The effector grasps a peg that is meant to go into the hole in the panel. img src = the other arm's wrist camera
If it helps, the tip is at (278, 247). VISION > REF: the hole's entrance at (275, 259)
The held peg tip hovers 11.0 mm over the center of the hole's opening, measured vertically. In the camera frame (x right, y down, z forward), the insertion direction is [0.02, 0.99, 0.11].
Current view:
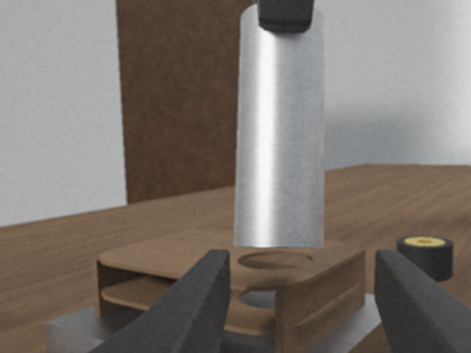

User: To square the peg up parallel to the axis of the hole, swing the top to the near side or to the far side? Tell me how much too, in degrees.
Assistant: 14° to the near side
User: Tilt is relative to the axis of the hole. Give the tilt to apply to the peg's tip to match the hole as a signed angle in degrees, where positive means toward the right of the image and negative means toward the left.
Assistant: +2°
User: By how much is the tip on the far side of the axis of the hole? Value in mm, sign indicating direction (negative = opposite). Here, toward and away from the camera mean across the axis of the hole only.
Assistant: -27.6
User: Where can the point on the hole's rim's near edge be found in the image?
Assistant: (275, 269)
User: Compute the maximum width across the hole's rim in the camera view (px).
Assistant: 76
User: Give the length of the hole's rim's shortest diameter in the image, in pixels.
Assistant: 19
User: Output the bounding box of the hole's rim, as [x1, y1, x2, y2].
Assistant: [237, 250, 312, 269]
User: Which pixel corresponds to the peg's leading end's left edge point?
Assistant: (234, 246)
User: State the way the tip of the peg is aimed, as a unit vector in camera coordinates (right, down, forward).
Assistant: [-0.02, 0.99, -0.13]
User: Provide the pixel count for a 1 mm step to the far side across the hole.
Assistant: 0.7
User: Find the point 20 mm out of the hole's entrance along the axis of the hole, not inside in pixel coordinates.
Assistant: (274, 207)
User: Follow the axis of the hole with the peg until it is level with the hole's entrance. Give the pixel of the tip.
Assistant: (279, 281)
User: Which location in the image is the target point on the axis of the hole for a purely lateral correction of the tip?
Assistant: (274, 230)
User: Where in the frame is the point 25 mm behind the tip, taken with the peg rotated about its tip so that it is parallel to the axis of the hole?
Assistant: (277, 169)
